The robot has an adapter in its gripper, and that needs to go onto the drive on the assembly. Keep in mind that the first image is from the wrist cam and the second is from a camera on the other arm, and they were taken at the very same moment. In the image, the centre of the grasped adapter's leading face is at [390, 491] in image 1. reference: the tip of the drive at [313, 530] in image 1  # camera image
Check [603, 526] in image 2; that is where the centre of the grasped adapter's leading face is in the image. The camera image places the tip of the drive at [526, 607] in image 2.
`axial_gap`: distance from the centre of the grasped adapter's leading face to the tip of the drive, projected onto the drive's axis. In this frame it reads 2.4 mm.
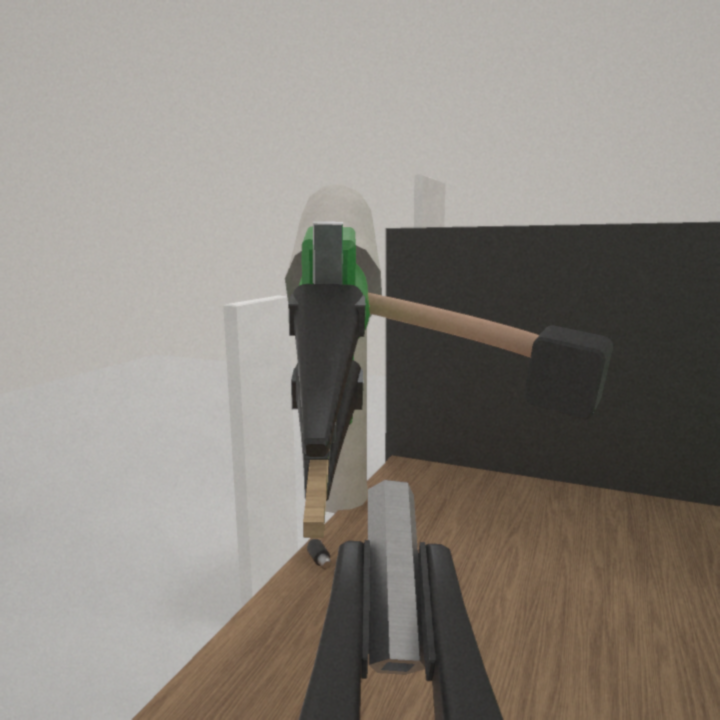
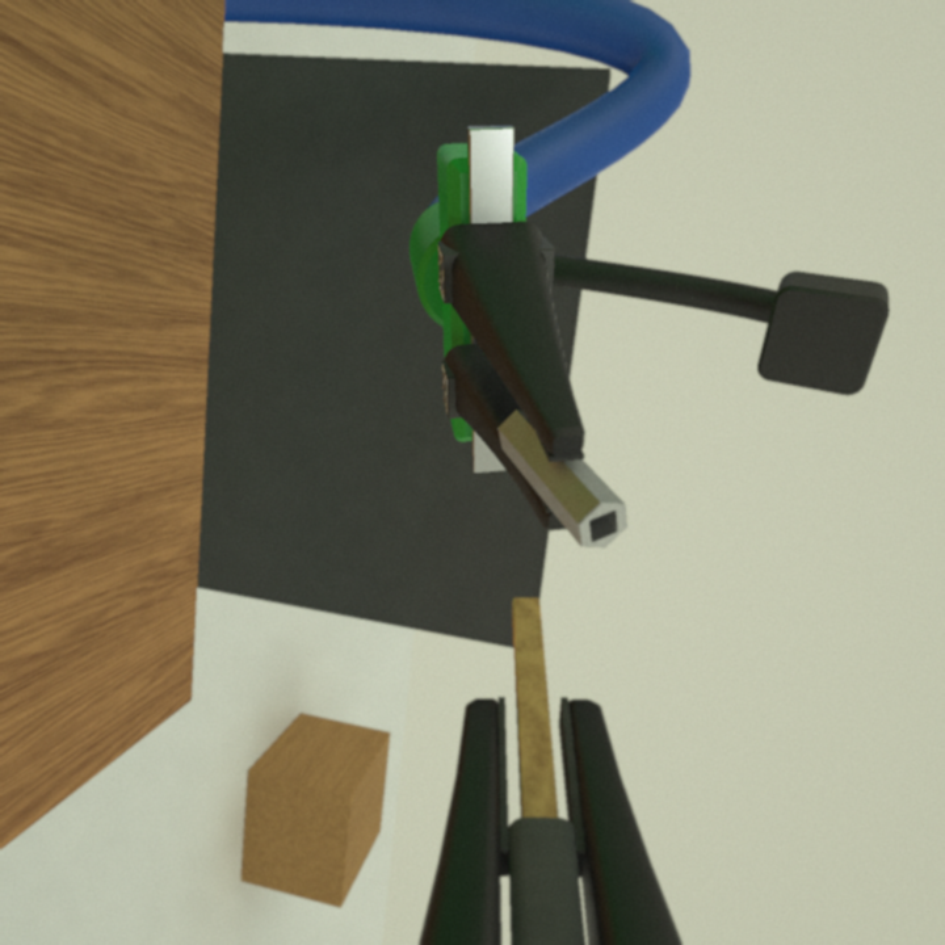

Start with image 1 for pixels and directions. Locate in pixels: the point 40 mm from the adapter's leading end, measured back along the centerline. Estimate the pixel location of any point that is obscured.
[396, 640]

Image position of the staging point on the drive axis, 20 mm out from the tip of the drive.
[308, 581]

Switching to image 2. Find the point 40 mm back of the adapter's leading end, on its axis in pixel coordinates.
[528, 440]

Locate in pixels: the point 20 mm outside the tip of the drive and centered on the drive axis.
[522, 552]

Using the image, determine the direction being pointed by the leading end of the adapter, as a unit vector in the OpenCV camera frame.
[0.35, 0.51, -0.78]

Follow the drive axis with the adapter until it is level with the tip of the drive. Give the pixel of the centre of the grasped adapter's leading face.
[605, 533]

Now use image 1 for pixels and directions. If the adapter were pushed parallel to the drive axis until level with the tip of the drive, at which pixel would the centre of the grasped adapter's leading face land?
[390, 486]

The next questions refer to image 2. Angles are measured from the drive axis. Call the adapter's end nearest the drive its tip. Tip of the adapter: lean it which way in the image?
Left

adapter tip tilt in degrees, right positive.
22

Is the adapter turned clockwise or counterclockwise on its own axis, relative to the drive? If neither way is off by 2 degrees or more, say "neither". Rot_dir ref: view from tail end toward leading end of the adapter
clockwise

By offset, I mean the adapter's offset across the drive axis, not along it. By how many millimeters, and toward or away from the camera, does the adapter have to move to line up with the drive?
19.8 mm away from the camera.

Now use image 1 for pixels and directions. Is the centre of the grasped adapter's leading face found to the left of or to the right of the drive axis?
right

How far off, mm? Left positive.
-23.0 mm
